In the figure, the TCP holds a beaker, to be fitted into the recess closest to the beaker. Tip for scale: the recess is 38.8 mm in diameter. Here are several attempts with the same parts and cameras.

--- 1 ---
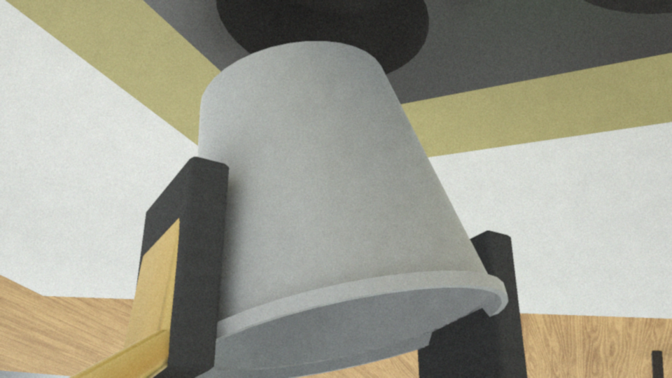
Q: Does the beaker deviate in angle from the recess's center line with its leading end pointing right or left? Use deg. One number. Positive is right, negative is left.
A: -20
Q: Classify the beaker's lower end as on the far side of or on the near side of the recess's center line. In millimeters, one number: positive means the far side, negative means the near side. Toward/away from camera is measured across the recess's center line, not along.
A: 6.1
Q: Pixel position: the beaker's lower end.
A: [294, 98]

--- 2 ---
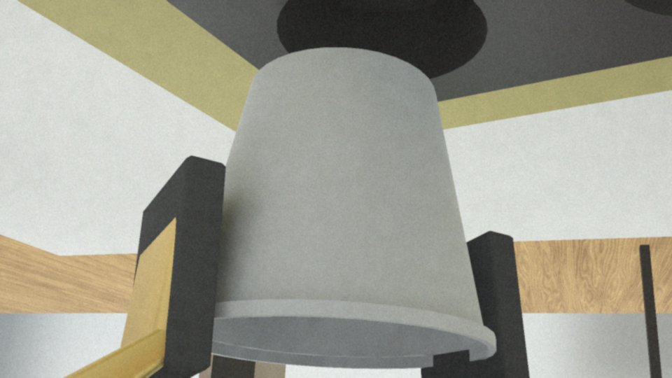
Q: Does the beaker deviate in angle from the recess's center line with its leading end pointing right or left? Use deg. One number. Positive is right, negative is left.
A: 0
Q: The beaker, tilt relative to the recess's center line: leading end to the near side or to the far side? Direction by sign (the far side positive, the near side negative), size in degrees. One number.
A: 2
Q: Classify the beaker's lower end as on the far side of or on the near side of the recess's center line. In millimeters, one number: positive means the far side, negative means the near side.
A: 1.1
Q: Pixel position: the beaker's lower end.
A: [342, 98]

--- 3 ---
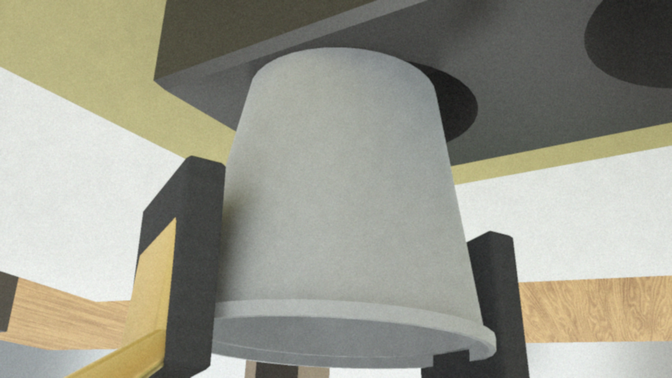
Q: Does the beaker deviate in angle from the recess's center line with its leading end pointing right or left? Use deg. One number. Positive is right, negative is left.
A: 0
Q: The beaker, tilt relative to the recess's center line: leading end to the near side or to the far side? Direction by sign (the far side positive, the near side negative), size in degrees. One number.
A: 0
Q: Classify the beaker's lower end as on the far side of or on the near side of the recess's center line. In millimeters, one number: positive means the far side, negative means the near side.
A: -5.6
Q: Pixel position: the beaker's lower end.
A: [342, 98]

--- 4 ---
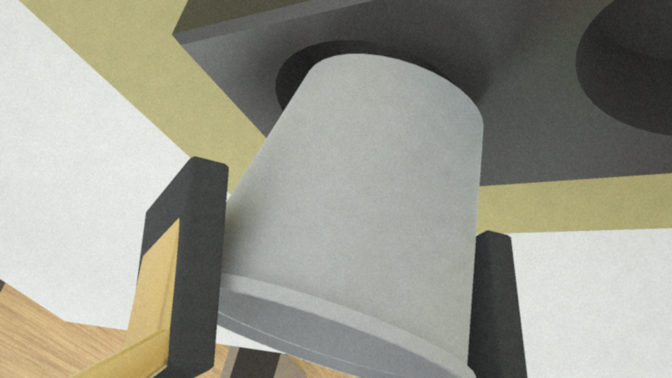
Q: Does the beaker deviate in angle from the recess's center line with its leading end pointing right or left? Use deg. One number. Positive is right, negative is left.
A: 4
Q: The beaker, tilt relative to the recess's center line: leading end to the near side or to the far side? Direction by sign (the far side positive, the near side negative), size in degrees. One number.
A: -8
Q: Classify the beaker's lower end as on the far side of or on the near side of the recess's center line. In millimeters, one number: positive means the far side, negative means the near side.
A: -8.3
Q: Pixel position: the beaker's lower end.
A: [392, 109]

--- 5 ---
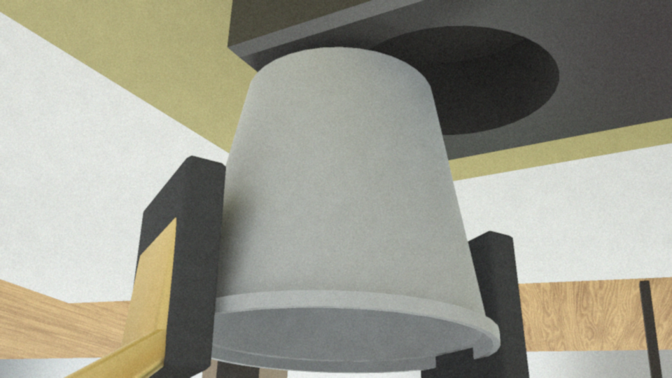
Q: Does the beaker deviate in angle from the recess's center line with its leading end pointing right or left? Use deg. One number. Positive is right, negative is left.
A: -1
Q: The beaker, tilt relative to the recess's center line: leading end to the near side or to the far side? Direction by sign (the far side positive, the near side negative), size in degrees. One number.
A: 1
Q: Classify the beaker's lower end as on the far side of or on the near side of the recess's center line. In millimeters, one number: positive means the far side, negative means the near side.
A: -1.6
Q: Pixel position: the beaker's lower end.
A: [340, 101]

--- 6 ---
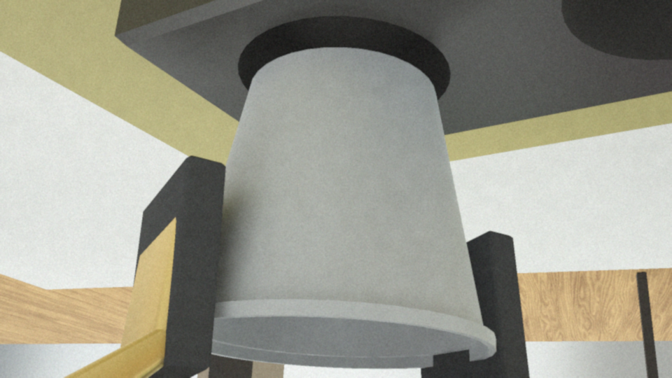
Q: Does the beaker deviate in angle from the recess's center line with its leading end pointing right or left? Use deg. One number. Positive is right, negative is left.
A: 0
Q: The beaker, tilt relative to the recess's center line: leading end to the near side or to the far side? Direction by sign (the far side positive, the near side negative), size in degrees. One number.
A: 0
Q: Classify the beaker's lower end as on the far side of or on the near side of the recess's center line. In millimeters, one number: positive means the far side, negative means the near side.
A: 0.0
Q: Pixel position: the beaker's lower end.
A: [342, 98]

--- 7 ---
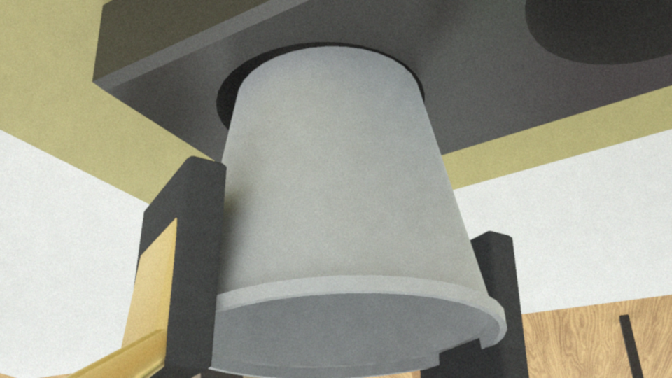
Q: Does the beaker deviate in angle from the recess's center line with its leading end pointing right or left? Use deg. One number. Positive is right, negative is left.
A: 0
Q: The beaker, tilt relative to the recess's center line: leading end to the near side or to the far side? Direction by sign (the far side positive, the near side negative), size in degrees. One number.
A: 0
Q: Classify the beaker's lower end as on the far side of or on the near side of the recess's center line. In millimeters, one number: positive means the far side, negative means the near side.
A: -2.0
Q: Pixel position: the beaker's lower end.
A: [328, 104]

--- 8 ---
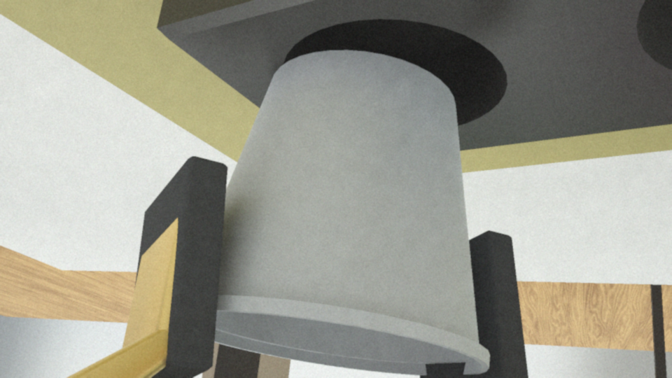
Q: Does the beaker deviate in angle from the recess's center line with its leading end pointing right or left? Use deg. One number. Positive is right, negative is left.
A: 2
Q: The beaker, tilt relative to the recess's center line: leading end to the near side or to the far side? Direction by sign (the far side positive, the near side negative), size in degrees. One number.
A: 0
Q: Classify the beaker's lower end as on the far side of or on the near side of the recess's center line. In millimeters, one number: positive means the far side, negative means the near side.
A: 5.5
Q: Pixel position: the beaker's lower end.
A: [362, 100]
